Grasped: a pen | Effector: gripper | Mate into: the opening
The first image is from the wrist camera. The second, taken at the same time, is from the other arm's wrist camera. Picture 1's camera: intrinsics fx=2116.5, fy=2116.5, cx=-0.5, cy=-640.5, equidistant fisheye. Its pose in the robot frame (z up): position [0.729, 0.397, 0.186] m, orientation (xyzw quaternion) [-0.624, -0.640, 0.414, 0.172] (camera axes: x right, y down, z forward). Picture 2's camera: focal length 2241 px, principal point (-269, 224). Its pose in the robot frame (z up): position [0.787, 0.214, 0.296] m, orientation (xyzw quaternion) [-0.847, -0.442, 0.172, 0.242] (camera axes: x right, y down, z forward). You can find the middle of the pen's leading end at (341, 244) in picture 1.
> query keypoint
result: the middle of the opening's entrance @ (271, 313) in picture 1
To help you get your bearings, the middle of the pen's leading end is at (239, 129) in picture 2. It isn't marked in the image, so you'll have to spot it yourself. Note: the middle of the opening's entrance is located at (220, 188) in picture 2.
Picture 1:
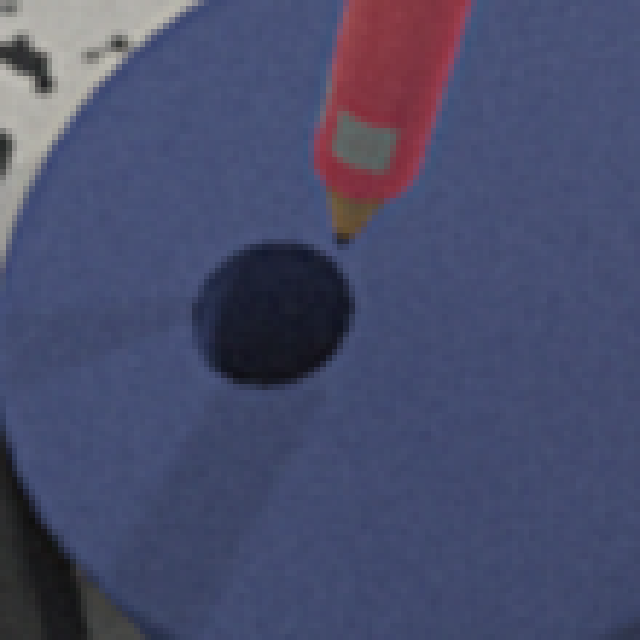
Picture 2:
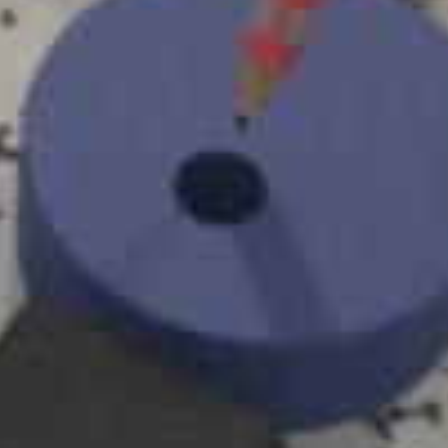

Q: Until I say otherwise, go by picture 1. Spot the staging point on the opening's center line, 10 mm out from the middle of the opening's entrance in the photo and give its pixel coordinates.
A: (246, 263)

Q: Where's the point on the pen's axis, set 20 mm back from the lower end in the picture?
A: (376, 120)

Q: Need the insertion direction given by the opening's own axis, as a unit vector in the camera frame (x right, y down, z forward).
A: [0.30, 0.74, 0.60]

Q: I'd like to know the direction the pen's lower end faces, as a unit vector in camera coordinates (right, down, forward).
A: [0.00, 0.78, 0.63]

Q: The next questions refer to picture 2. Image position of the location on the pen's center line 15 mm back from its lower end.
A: (271, 50)

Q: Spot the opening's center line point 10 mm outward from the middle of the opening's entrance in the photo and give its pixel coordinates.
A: (227, 147)

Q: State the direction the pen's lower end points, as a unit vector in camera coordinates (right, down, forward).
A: [-0.14, 0.71, 0.69]

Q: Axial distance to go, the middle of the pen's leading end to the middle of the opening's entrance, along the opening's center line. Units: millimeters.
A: 4.9 mm

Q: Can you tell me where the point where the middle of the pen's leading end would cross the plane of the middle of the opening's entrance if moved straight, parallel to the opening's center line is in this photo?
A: (235, 149)

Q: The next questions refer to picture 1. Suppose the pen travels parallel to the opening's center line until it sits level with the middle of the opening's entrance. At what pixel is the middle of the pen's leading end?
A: (351, 268)

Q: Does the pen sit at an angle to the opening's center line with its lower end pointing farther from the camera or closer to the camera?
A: Farther

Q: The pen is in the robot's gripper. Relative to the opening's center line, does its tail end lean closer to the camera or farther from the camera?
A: Closer

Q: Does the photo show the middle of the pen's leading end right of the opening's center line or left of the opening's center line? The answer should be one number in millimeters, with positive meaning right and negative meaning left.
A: 7.4

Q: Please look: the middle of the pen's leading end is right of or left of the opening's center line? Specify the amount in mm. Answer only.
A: 7.4 mm right

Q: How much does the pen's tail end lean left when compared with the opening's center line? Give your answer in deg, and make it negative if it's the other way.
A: -16
